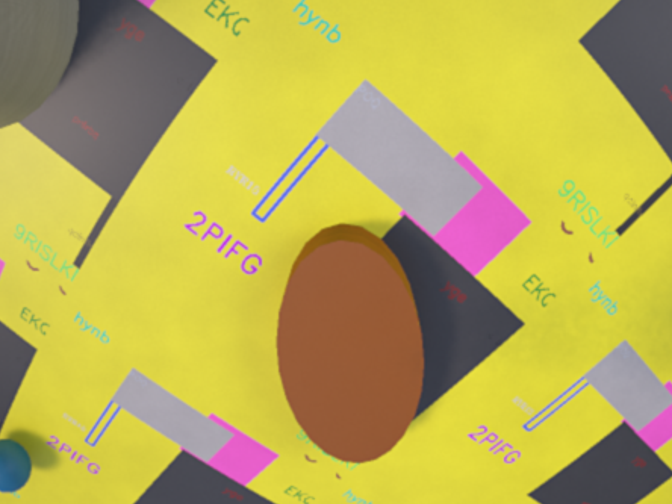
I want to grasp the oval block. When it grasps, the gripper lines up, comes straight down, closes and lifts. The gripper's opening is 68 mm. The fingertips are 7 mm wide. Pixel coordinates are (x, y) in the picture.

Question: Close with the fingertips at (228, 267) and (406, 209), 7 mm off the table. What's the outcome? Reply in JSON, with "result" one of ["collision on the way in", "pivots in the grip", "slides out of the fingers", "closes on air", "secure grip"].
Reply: {"result": "slides out of the fingers"}
